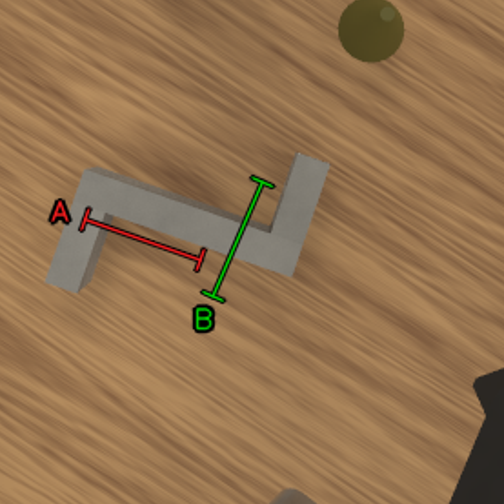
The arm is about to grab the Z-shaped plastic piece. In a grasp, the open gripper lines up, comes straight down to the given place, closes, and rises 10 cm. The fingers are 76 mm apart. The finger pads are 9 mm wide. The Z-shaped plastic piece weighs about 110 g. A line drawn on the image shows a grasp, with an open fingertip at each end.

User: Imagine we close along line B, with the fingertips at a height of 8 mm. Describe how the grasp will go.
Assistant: It's held firmly, and lifts cleanly.
